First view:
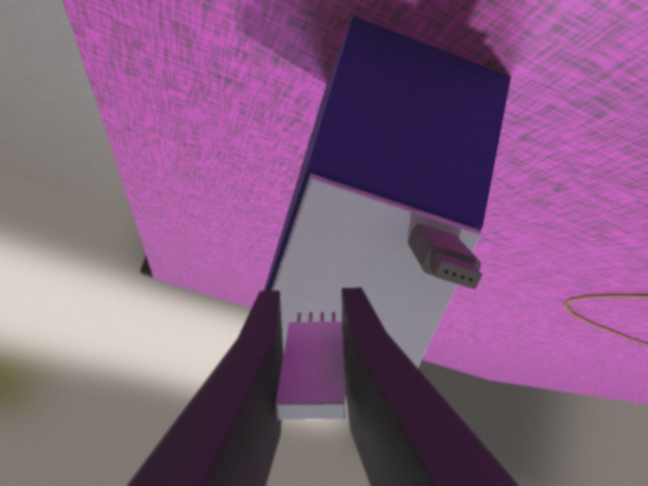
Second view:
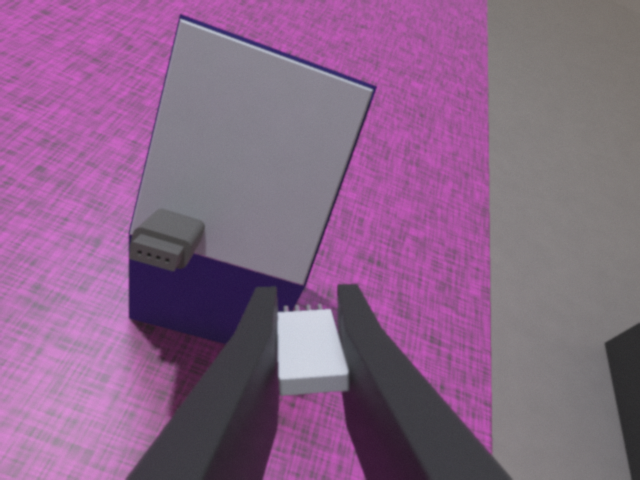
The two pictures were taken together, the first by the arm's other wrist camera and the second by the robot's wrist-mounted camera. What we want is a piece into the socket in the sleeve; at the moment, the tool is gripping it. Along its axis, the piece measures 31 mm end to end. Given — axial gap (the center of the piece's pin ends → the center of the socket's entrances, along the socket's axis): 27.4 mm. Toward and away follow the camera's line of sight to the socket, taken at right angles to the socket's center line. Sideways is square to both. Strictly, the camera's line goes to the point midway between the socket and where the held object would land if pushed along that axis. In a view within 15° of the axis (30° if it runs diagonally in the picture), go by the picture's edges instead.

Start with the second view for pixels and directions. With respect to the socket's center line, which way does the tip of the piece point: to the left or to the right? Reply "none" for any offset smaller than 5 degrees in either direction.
none
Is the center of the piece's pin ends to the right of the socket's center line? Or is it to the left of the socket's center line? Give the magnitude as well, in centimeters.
right, 3.84 cm
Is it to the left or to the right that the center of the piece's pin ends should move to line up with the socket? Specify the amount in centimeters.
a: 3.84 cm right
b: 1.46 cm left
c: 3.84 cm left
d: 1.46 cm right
c
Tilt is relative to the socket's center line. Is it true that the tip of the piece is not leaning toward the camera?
Yes
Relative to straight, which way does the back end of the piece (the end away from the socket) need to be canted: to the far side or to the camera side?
Far side
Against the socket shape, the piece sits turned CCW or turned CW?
CCW
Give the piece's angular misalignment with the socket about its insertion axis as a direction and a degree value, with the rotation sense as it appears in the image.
anticlockwise 20 deg
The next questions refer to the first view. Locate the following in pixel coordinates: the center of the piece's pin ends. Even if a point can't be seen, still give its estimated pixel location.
(316, 313)
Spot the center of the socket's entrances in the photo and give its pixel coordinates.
(458, 275)
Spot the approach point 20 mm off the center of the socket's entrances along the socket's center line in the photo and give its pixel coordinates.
(483, 308)
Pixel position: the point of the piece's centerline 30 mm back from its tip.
(311, 406)
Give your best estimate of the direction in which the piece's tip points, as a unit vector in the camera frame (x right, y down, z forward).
[0.01, -0.37, 0.93]
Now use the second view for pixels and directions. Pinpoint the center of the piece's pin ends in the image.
(302, 306)
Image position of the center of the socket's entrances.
(153, 256)
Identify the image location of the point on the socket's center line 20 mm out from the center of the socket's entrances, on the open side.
(129, 285)
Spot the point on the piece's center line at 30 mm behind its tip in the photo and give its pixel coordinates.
(313, 380)
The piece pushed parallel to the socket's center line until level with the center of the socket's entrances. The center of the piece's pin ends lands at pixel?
(301, 263)
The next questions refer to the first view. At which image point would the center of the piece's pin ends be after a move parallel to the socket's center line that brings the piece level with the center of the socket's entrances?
(315, 267)
